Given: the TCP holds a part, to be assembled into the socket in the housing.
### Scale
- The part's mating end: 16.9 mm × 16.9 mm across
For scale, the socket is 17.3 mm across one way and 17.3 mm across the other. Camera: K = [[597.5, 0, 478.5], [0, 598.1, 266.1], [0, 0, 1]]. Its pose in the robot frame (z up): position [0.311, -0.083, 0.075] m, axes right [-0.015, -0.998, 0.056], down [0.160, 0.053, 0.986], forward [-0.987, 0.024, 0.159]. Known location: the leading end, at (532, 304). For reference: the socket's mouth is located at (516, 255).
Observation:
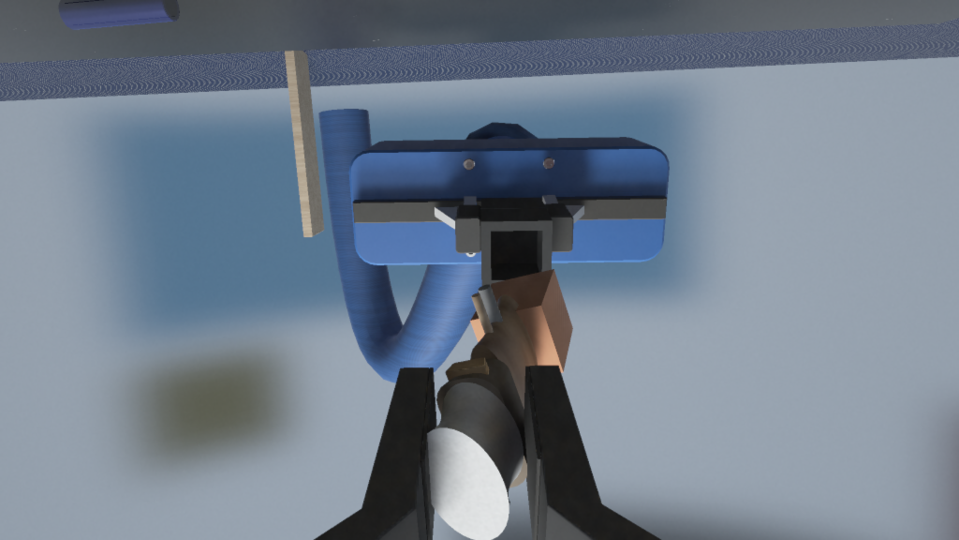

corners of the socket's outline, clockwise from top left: (490, 231), (542, 230), (541, 279), (491, 280)
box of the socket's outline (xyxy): [490, 230, 542, 280]
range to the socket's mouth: 20.2 cm
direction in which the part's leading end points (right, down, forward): [0.24, -0.36, 0.90]
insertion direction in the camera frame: [0.01, -0.30, 0.96]
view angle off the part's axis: 26.6°
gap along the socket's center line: 0.0483 m
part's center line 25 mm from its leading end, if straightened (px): (541, 345)
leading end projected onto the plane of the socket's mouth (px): (521, 253)
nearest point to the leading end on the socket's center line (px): (526, 307)

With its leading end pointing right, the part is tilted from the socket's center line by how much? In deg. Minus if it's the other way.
14.2

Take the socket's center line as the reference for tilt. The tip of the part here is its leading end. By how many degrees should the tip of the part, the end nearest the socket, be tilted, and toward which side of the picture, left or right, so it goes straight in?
14.2° to the left

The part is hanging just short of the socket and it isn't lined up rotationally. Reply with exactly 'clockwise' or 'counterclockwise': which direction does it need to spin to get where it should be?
clockwise

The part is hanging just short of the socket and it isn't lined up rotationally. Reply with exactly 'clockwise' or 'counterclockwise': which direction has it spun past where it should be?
counterclockwise

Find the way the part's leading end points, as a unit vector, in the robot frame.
[-0.95, -0.24, -0.20]

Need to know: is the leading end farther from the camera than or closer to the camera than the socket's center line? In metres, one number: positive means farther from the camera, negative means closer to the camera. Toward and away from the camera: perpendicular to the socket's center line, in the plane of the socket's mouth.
-0.0005

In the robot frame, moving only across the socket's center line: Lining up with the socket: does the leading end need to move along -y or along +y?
+y

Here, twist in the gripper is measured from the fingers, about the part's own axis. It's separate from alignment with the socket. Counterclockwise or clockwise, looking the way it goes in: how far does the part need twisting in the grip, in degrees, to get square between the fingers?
clockwise, 18.5 degrees

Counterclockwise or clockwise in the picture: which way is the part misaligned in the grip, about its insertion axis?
counterclockwise

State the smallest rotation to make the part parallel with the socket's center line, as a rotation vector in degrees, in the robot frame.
[2, 4, -14]

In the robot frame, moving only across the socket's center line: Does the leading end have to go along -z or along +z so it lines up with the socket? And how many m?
0.0008 m +z

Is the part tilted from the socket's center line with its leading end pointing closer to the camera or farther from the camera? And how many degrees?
1.6° closer

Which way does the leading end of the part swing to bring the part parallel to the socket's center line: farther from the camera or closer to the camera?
farther

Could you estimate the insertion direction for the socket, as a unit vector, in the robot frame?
[-0.99, 0.00, -0.14]

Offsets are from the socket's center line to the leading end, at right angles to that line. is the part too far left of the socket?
no
